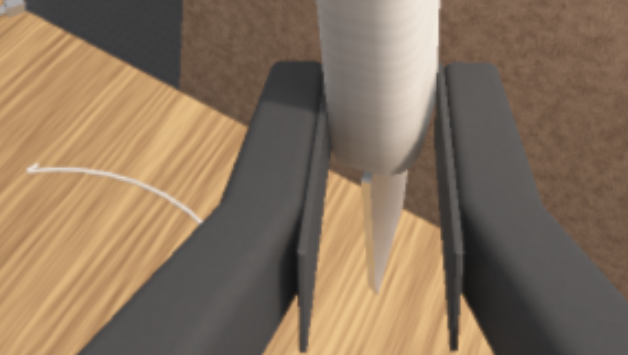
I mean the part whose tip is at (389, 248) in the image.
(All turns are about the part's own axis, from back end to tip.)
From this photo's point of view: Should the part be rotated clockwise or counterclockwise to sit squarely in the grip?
counterclockwise
